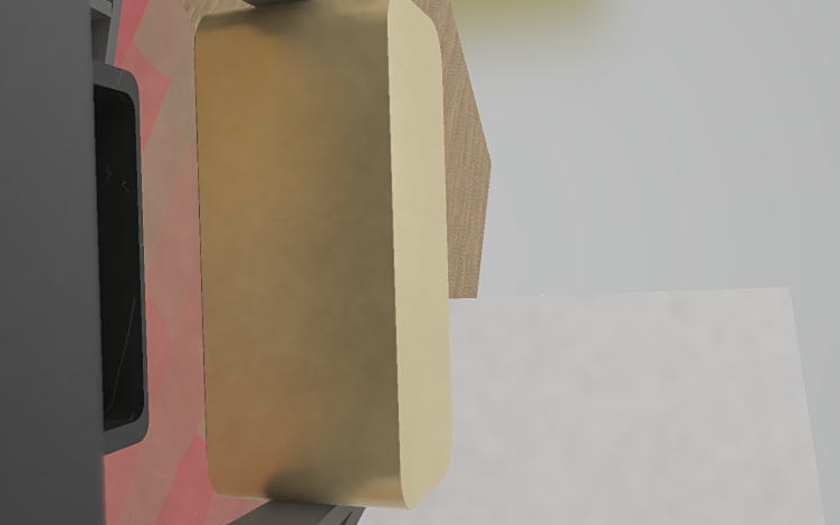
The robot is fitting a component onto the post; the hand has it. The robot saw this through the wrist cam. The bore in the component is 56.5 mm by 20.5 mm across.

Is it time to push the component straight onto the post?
Yes. It's lined up and straight, so slide it straight on.

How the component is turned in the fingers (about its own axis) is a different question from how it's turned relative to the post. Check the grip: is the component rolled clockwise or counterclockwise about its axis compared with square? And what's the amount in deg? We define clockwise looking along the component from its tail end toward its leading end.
0 degrees

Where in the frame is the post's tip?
(105, 257)

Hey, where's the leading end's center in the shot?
(245, 254)

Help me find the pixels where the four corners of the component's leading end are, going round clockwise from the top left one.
(191, 3), (278, 46), (290, 459), (206, 507)

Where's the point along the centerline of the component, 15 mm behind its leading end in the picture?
(350, 251)

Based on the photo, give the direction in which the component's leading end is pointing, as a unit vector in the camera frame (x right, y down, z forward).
[-0.95, 0.03, 0.32]

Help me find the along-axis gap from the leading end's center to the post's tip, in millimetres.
22.2

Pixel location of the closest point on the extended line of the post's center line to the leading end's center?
(246, 253)

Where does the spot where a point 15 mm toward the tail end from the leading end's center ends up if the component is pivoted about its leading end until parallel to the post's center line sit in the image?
(351, 251)
